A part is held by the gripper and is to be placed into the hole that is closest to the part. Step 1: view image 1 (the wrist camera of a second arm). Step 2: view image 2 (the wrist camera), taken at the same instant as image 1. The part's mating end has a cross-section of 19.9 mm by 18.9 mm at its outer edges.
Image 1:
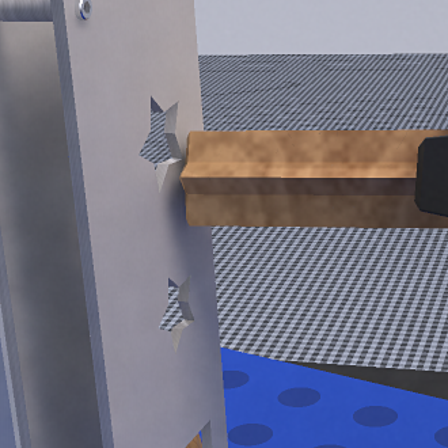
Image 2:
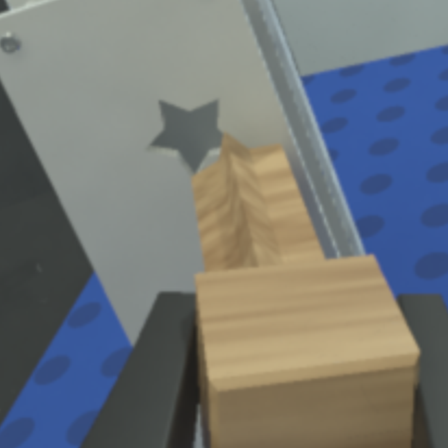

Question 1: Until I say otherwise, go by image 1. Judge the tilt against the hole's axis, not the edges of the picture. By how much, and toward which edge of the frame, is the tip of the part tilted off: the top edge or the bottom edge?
3.0° toward the bottom edge

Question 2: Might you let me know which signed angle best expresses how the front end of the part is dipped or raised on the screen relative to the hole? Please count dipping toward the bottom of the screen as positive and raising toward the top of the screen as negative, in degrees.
+3.0°

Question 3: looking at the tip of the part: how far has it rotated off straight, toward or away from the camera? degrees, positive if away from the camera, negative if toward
-10.9°

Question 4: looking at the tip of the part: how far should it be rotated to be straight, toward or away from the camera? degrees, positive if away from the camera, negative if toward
+10.9°

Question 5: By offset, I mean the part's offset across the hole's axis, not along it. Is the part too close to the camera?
No.

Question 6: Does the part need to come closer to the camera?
Yes.

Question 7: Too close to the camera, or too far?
Too far.

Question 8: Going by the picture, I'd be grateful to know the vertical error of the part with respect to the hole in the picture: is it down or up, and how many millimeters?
Down, 7.6 mm
